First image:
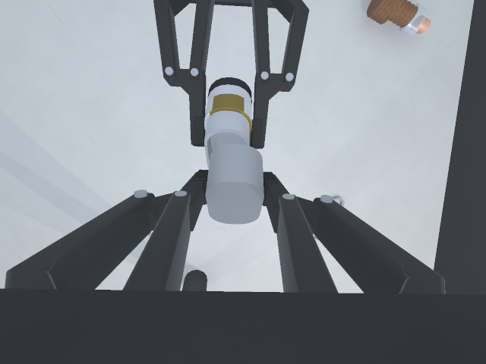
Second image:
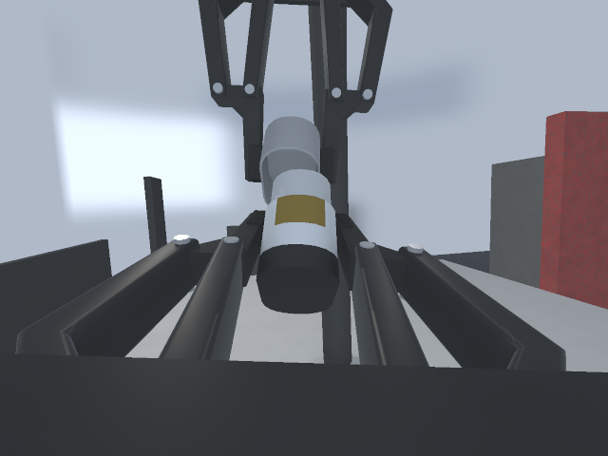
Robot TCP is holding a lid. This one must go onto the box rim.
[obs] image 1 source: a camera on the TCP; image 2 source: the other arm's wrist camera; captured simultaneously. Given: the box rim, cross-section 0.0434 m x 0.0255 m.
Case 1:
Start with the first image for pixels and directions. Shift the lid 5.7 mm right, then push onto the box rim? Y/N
No. That move goes the wrong way. Move the lid 5.7 mm left. Then slide it straight on.
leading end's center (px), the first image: (236, 171)
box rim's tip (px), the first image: (227, 155)
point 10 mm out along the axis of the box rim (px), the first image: (226, 169)
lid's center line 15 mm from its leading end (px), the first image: (235, 193)
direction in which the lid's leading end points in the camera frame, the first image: [0.02, -0.83, 0.56]
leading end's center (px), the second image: (290, 185)
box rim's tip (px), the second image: (300, 203)
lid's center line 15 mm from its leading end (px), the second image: (291, 164)
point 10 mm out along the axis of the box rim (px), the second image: (301, 187)
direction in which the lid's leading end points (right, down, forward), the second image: [-0.03, 0.82, -0.57]
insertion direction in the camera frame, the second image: [-0.02, 0.82, -0.57]
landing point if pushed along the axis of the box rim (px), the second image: (288, 203)
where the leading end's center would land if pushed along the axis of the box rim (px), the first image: (236, 156)
